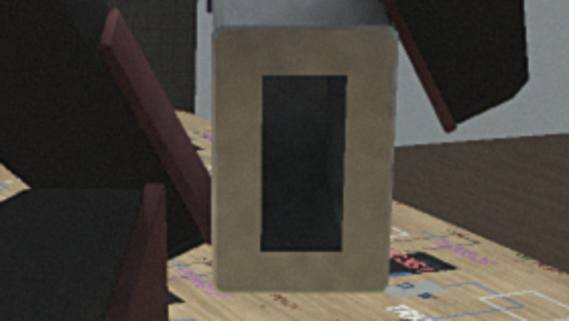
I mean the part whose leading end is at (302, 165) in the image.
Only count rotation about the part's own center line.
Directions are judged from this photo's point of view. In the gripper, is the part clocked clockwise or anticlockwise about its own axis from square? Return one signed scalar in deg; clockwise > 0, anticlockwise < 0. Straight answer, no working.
27.2
